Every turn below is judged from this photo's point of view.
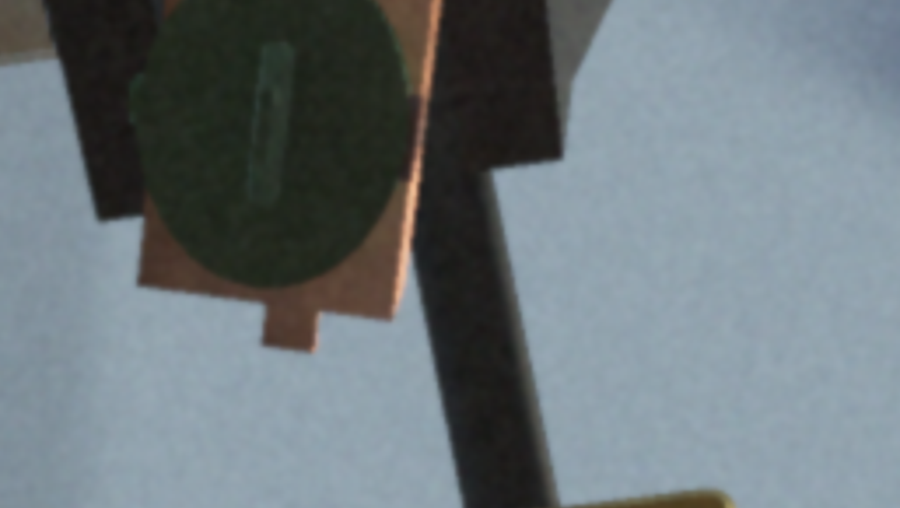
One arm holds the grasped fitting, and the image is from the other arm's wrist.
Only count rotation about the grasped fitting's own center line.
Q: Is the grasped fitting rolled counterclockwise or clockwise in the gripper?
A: clockwise
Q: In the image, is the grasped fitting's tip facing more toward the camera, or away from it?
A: toward
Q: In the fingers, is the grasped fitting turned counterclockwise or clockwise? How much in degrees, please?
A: clockwise, 15 degrees
